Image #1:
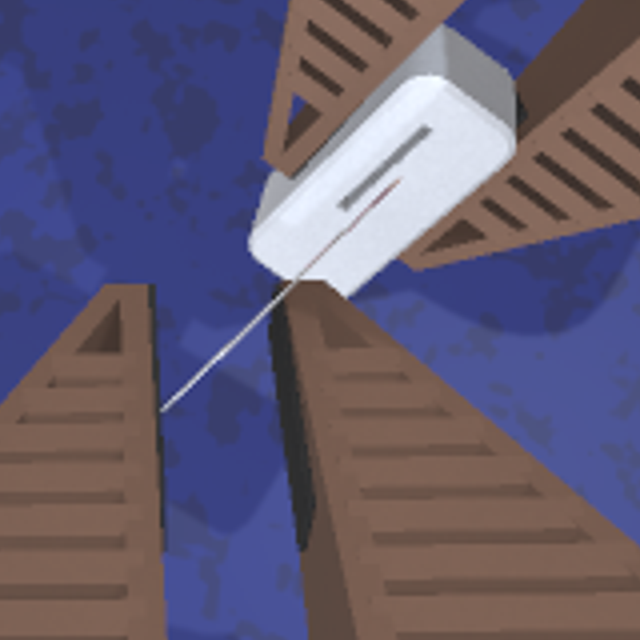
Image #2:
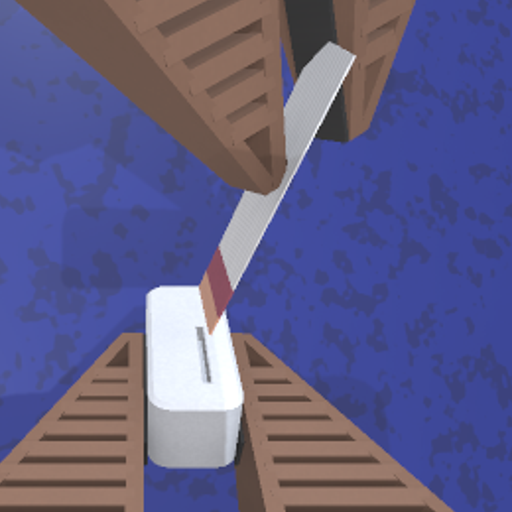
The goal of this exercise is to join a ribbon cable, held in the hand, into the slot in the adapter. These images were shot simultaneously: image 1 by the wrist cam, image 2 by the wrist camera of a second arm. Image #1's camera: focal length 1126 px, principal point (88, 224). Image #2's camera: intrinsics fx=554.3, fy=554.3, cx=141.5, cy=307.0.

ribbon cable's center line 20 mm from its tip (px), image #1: (297, 278)
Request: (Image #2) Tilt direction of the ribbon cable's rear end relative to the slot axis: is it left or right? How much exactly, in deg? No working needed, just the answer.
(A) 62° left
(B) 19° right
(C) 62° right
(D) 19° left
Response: B
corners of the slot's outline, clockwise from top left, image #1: (337, 206), (423, 125), (431, 132), (345, 211)
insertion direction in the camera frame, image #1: [0.29, -0.56, 0.77]
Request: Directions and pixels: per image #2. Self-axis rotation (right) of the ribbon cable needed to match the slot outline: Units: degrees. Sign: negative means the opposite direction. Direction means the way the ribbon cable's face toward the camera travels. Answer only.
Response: -2
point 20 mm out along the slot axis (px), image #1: (368, 259)
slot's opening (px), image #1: (383, 170)
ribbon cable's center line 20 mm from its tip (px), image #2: (249, 219)
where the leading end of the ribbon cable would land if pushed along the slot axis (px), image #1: (364, 186)
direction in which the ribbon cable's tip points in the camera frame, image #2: [-0.33, 0.78, 0.53]
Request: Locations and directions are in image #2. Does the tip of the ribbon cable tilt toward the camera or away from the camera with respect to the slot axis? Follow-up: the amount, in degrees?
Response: 4° toward
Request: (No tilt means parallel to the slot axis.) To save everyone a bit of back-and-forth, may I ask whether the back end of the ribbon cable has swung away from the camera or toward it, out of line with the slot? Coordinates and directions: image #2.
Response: Away
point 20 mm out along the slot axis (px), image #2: (211, 262)
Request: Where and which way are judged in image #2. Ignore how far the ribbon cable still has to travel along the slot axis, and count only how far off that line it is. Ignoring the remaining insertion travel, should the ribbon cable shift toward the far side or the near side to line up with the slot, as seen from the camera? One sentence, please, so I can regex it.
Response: It should shift toward the near side.
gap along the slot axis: 0.75 cm
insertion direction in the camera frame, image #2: [0.00, 0.82, 0.57]
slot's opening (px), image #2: (203, 351)
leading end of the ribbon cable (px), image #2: (204, 309)
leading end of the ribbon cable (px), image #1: (359, 217)
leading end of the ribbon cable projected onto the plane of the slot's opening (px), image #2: (201, 340)
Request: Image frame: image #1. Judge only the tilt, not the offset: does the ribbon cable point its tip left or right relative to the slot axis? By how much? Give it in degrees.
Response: 16° right
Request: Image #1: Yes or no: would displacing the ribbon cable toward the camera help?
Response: Yes
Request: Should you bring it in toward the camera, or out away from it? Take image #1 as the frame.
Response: In toward the camera
